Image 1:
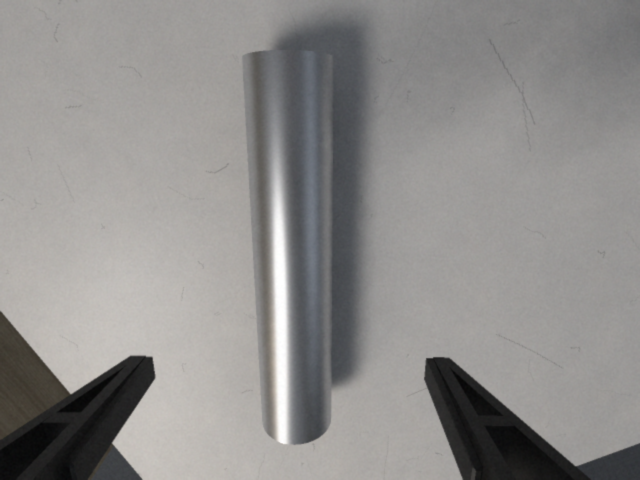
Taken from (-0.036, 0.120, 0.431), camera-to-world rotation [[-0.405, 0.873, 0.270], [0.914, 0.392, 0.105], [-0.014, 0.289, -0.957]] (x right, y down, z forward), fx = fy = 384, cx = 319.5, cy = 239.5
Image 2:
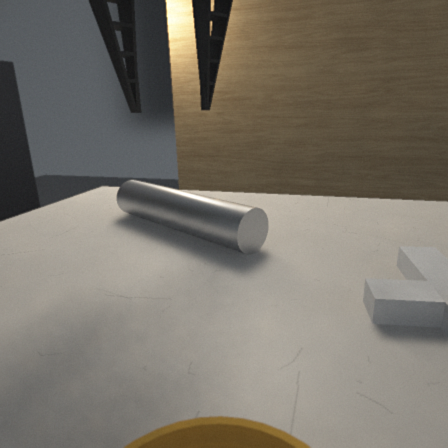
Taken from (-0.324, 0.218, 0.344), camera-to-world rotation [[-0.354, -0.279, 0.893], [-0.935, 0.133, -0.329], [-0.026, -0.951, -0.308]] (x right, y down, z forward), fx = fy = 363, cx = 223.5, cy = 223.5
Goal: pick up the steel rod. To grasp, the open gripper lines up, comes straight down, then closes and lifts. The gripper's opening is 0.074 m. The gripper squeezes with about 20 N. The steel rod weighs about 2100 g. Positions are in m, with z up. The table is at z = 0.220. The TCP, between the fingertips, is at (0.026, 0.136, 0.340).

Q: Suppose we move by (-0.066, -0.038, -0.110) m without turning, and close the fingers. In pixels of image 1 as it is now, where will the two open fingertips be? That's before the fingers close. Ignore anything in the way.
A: (213, 99) and (364, 98)

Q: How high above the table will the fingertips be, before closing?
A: 0.010 m

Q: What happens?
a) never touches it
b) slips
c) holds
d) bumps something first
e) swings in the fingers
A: e
